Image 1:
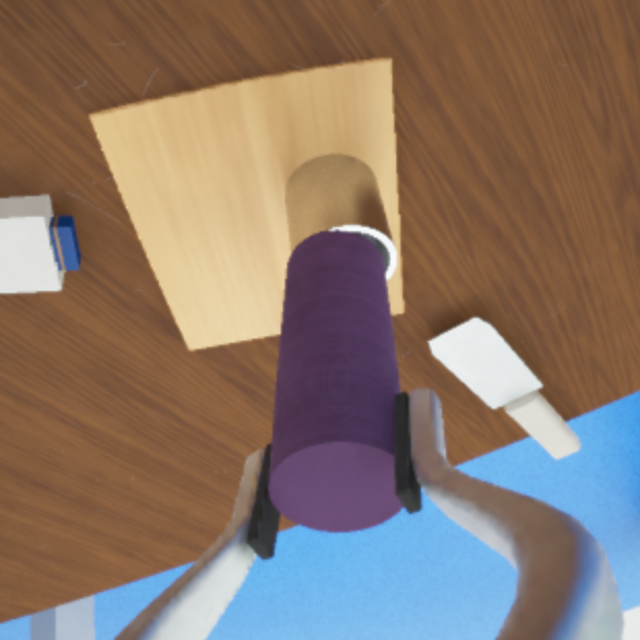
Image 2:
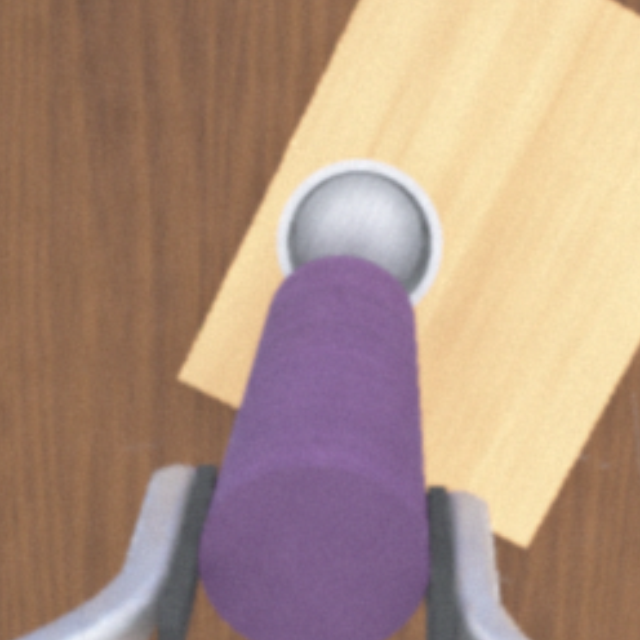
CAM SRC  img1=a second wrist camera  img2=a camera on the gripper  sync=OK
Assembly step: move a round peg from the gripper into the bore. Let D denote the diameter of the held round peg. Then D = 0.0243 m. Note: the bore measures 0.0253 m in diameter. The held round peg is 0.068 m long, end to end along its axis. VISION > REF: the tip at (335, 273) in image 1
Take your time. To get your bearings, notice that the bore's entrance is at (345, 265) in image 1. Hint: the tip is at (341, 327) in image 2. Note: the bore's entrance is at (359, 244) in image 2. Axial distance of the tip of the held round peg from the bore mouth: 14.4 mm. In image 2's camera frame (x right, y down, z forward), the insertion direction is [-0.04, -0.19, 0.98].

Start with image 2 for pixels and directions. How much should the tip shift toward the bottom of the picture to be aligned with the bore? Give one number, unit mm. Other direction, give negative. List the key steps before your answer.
Tip at (341, 327), bore at (359, 244)
Gap along the axis ≈ 14.4 mm
Pushed straight in, it lands at (342, 317)
Its miss has a component of 72.7 px toward the bottom of the picture
Scale that way ≈ 5.75 px/mm
Offset = 72.7 / 5.75 = 12.6 mm
Answer: -12.6
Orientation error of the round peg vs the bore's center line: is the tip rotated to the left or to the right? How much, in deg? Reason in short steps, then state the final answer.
Tip at (341, 327)
50 mm back along its center line: (324, 482)
If it were straight, that would be at (336, 378)
The difference has a component of 14.2 px to the left
At about 8.5 px/mm, that's 14.2 / 8.5 = 1.7 mm
Its tail end leans asin(1.7 / 50) = 2° that way, so its tip points to the right
Answer: right, 2°
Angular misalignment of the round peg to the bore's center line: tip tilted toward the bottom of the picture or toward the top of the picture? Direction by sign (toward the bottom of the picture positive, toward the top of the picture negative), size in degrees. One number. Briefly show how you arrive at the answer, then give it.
Tip at (341, 327)
50 mm back along its center line: (324, 482)
If it were straight, that would be at (336, 378)
The difference has a component of 106.4 px toward the bottom of the picture
At about 8.29 px/mm, that's 106.4 / 8.29 = 12.8 mm
Its tail end leans asin(12.8 / 50) = 15° that way, so its tip points toward the top of the picture
Answer: -15
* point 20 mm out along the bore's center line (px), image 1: (355, 320)
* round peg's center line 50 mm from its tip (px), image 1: (338, 417)
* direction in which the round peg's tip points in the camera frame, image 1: [-0.07, -0.66, 0.75]
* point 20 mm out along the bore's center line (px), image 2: (360, 250)
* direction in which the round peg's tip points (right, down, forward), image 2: [-0.01, -0.44, 0.90]
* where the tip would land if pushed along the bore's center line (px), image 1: (329, 233)
